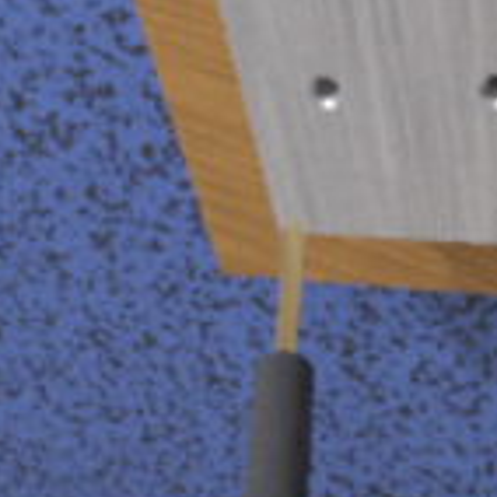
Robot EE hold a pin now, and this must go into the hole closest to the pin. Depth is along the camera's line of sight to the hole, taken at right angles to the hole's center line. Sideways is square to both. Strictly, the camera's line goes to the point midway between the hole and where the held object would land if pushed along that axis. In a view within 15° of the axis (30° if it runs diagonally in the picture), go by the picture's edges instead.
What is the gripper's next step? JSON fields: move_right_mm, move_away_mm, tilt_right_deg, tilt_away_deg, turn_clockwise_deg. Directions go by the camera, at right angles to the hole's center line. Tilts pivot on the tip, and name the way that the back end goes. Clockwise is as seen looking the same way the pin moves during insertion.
{"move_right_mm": -6.8, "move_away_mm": 2.9, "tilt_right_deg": -16, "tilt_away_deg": 13, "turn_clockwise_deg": 0}
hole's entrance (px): (325, 91)
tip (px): (294, 216)
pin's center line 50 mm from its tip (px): (280, 430)
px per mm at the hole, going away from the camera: 4.6
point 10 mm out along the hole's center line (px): (304, 124)

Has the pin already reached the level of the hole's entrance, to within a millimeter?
no
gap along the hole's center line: 32.6 mm
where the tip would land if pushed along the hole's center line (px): (363, 101)
